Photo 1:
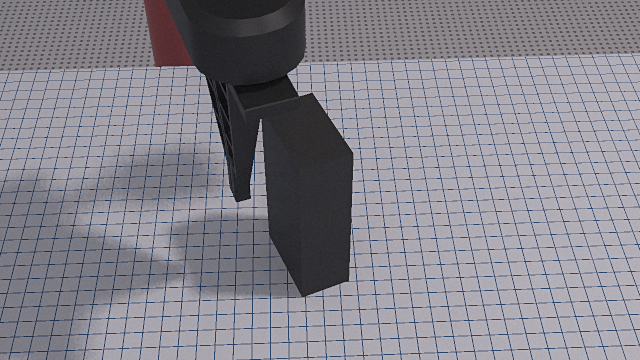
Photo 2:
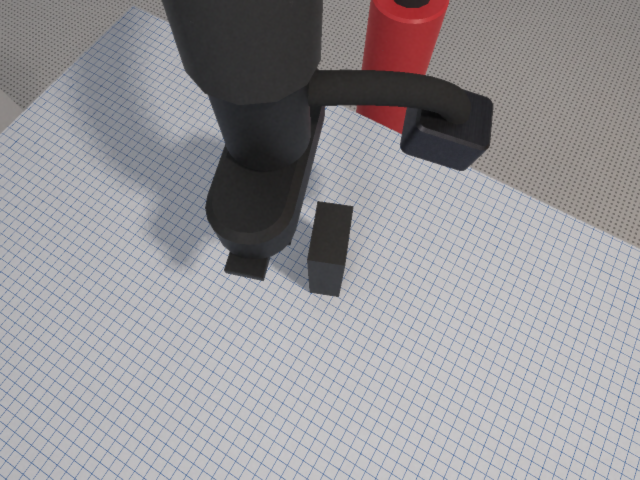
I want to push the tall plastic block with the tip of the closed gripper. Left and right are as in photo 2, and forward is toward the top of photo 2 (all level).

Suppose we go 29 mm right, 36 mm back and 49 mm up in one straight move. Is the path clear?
No
